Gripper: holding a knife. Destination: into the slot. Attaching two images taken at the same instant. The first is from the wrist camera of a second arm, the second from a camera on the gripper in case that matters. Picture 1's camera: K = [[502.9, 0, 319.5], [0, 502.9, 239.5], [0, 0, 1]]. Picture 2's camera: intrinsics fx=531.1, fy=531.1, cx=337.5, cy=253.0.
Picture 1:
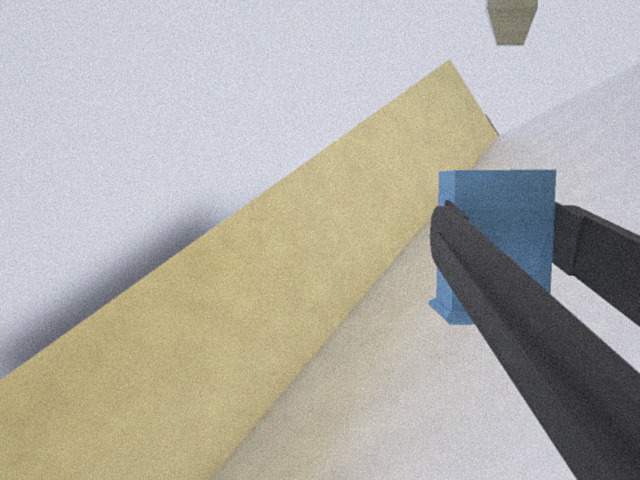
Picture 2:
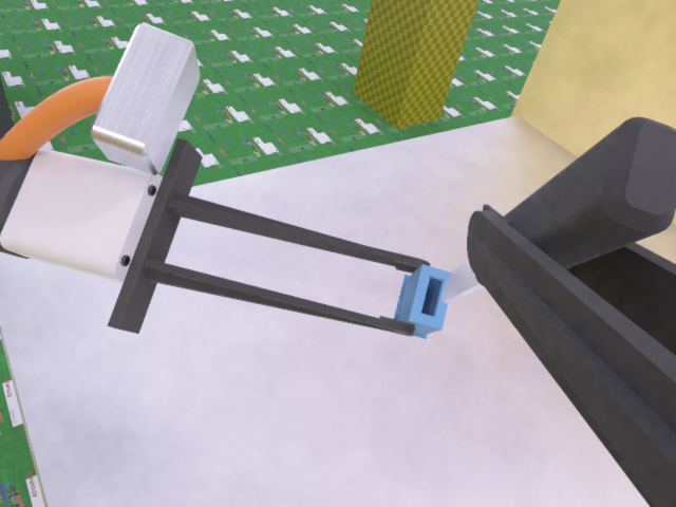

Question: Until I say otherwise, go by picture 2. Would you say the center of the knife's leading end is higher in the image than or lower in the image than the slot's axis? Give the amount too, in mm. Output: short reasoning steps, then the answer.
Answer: Leading end at (444, 289), slot at (432, 296)
Gap along the axis ≈ 28.3 mm
Pushed straight in, it lands at (427, 300)
Its miss has a component of 3.7 px down in the image
Scale that way ≈ 2.52 px/mm
Offset = 3.7 / 2.52 = 1.5 mm
Answer: Lower, 1.5 mm
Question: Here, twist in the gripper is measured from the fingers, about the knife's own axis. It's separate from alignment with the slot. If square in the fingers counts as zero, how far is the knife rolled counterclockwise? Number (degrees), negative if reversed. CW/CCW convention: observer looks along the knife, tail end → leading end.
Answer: -20
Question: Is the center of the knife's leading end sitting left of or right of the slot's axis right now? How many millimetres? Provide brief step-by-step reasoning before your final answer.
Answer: Leading end at (444, 289), slot at (432, 296)
Gap along the axis ≈ 28.3 mm
Pushed straight in, it lands at (427, 300)
Its miss has a component of 5.3 px left
Scale that way ≈ 2.51 px/mm
Offset = 5.3 / 2.51 = 2.1 mm
Answer: Left, 2.1 mm
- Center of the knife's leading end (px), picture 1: (509, 46)
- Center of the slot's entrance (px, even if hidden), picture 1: (494, 170)
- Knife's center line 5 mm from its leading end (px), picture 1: (510, 23)
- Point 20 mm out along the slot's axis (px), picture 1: (497, 84)
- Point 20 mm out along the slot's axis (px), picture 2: (444, 289)
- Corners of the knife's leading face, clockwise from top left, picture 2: (446, 281), (448, 282), (443, 298), (441, 297)
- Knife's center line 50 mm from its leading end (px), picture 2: (494, 261)
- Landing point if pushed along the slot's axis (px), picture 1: (505, 170)
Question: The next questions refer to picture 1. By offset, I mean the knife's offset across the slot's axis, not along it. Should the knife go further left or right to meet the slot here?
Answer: left
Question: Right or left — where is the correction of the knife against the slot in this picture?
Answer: Left
